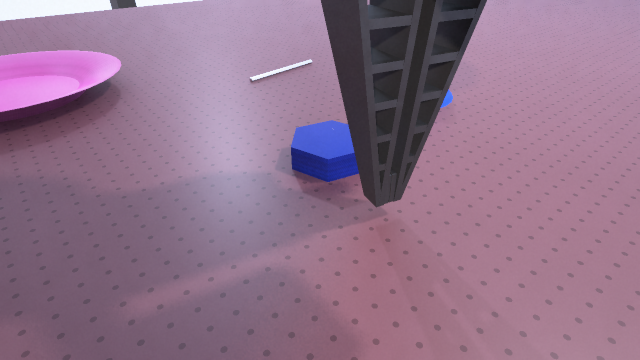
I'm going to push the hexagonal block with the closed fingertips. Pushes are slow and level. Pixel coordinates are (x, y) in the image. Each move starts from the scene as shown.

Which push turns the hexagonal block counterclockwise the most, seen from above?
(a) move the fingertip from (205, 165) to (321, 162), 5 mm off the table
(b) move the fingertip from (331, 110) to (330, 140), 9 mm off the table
(a)

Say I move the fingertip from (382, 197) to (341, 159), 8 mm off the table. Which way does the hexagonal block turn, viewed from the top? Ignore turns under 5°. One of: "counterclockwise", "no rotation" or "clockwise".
no rotation

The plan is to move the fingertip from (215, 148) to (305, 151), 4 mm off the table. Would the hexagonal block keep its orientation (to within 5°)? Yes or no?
Yes

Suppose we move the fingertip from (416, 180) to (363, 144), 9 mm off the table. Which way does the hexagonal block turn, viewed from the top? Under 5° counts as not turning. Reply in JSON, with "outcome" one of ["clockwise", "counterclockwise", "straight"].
{"outcome": "counterclockwise"}

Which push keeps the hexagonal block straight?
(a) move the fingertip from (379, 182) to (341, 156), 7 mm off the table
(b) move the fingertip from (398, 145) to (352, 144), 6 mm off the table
(a)
